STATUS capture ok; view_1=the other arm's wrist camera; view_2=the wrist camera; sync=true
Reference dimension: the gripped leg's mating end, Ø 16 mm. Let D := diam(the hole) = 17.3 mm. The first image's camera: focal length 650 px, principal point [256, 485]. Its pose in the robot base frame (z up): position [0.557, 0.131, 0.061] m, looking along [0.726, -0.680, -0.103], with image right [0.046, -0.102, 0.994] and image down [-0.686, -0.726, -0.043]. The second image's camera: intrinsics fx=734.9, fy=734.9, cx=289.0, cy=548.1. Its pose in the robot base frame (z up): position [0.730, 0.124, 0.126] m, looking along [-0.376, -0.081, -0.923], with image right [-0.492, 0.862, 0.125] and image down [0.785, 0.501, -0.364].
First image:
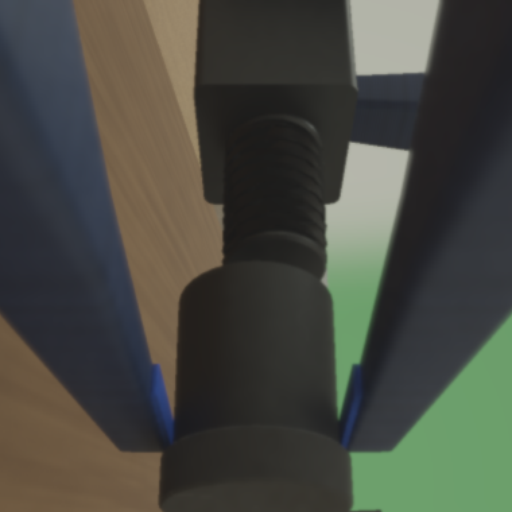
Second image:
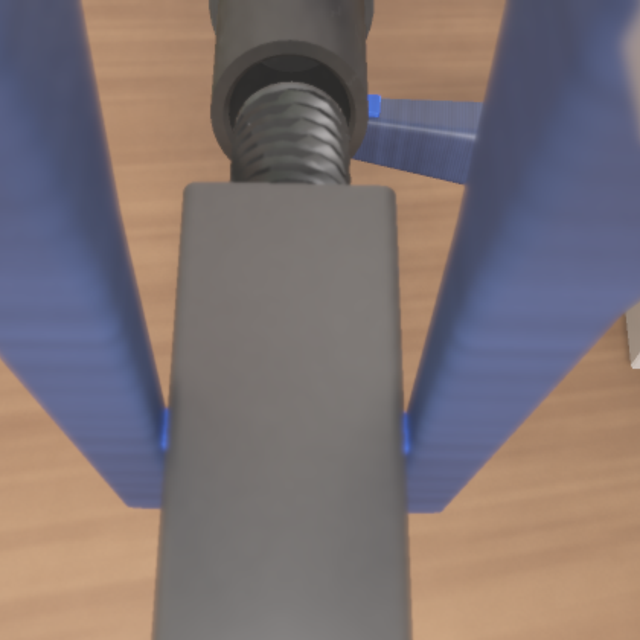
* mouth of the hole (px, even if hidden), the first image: [255, 309]
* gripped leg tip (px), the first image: [274, 271]
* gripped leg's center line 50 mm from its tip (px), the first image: [272, 23]
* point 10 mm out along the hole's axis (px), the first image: [255, 251]
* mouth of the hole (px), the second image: [289, 120]
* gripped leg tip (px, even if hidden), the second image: [290, 134]
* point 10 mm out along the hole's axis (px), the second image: [288, 171]
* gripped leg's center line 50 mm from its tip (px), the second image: [285, 460]
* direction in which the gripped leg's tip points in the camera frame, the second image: [0.01, -0.93, 0.38]
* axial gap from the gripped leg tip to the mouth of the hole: 6.4 mm
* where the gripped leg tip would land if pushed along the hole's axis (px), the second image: [291, 101]
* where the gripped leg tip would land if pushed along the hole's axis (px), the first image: [275, 308]
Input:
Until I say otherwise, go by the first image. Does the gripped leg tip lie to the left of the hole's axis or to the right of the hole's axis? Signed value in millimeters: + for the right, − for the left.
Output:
2.8
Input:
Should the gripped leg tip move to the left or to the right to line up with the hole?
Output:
left
